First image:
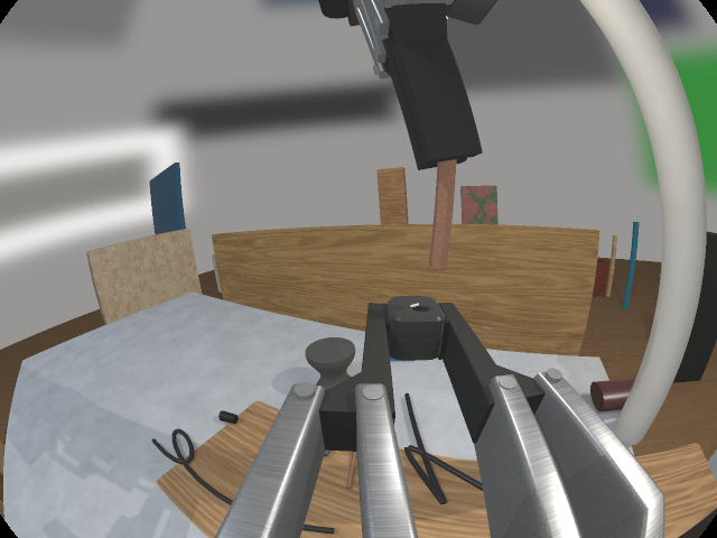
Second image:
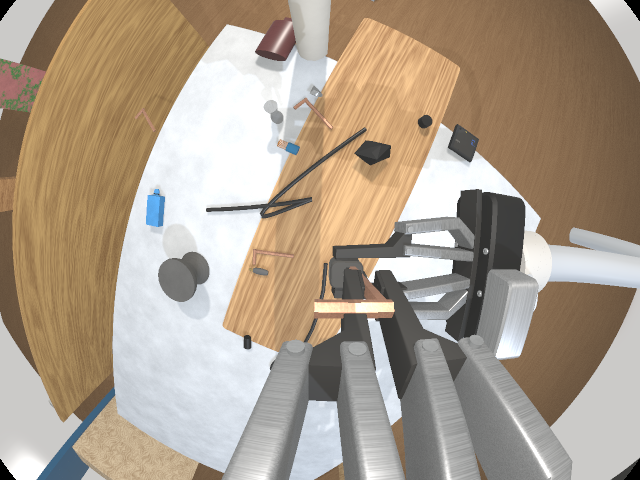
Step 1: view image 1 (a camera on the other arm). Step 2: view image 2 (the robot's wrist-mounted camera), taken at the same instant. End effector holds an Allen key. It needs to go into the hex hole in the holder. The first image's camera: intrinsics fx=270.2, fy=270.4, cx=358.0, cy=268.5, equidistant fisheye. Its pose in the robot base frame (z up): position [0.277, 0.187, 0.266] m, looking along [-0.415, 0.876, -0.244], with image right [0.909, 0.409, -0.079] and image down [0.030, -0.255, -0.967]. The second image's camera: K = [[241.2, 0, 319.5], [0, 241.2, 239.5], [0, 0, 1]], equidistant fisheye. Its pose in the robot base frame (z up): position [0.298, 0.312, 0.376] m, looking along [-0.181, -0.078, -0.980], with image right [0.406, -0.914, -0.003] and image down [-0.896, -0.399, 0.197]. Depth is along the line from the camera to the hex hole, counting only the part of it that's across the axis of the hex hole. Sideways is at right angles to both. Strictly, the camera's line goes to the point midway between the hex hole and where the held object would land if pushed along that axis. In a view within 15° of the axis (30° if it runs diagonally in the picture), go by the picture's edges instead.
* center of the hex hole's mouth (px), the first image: [421, 307]
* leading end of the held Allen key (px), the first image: [437, 268]
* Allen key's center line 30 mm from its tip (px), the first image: [445, 179]
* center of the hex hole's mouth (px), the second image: [349, 272]
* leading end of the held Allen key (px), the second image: [352, 271]
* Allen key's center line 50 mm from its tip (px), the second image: [372, 296]
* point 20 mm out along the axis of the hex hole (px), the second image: [353, 281]
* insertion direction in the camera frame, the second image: [-0.01, -0.12, 0.99]
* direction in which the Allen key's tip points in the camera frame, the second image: [-0.02, -0.07, 1.00]
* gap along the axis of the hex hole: 14.3 mm
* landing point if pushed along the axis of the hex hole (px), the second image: [349, 265]
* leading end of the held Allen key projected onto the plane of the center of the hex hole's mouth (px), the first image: [433, 307]

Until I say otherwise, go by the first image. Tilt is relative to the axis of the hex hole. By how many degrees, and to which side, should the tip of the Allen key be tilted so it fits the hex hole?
3° to the right

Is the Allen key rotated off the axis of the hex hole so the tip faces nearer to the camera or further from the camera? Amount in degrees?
0°

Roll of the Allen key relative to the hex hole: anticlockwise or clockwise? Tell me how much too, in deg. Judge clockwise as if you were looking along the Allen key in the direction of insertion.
0°
